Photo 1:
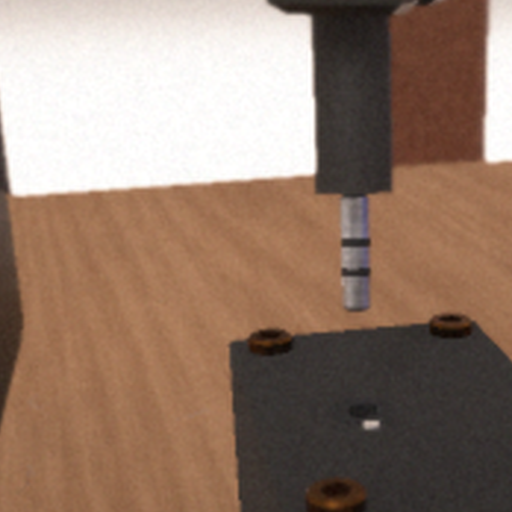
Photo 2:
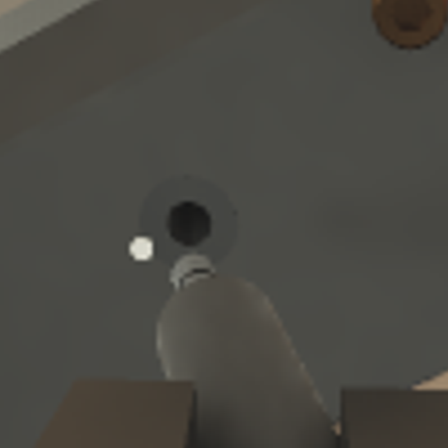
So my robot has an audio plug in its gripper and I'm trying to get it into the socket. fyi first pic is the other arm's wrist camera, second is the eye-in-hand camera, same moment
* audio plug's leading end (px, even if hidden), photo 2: (192, 272)
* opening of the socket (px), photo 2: (189, 224)
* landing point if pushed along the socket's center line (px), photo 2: (199, 216)
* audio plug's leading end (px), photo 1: (357, 310)
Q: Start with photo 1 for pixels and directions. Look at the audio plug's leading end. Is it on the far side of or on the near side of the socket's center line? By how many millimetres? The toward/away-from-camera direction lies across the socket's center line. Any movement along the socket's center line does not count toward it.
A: far side, 1.1 mm
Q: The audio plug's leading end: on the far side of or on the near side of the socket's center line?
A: far side
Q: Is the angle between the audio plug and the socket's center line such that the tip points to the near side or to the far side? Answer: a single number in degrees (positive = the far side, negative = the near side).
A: -11
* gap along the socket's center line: 12.8 mm
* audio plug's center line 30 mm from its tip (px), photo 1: (351, 53)
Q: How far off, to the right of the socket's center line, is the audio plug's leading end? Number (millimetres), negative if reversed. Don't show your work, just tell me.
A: -0.4
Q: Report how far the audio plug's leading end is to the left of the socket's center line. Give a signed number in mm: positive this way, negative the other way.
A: 0.4
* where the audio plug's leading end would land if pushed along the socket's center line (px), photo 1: (359, 407)
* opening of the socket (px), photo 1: (362, 411)
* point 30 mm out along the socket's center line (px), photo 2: (169, 372)
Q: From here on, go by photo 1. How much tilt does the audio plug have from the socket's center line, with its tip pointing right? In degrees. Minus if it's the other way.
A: 0
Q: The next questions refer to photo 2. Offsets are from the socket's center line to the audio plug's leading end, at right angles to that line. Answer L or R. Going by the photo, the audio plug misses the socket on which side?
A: R
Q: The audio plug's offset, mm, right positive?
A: 0.8 mm
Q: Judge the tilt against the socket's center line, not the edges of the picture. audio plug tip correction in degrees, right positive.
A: 10
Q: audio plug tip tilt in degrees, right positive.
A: -10
